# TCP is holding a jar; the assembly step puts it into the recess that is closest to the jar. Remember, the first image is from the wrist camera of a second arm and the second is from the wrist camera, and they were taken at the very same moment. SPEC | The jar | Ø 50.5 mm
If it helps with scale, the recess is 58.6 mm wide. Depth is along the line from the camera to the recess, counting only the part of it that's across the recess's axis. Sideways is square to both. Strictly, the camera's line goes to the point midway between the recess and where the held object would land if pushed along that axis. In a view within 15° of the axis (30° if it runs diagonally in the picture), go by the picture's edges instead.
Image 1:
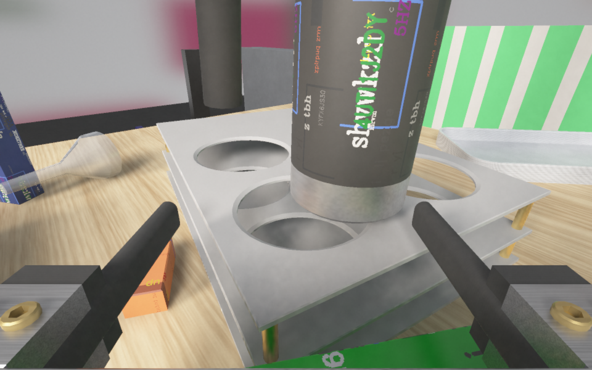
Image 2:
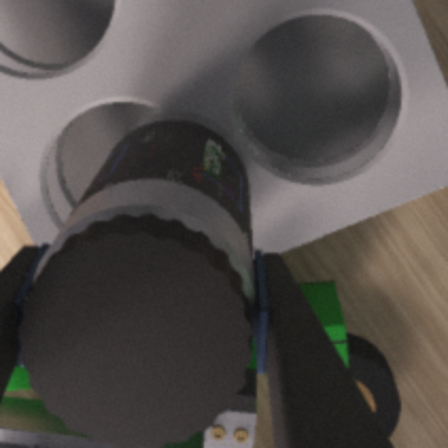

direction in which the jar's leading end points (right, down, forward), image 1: [-0.03, 0.89, 0.45]
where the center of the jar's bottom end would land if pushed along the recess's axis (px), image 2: [178, 177]
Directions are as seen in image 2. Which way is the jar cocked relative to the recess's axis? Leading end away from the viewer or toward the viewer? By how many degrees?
away, 1 degree
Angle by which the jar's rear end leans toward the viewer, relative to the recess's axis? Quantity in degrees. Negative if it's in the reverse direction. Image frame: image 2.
1
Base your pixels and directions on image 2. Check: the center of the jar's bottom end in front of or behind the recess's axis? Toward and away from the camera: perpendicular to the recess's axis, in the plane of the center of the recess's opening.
in front
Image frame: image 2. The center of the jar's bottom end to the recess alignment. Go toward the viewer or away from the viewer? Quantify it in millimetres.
away, 9.7 mm
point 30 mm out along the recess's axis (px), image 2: [110, 207]
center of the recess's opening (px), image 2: [124, 181]
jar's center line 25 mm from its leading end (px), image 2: [172, 200]
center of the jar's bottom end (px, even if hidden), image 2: [177, 179]
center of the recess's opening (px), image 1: [303, 204]
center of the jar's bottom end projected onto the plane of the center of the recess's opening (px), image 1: [344, 200]
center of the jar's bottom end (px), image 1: [345, 194]
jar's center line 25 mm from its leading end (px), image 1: [351, 141]
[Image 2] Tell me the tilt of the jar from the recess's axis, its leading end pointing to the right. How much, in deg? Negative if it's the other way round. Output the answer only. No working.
-1
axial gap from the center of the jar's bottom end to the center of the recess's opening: 3.5 mm
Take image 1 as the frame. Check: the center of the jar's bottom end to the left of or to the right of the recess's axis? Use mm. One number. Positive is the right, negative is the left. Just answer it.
18.6
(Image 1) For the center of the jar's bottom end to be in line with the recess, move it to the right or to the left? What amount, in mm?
left, 18.6 mm
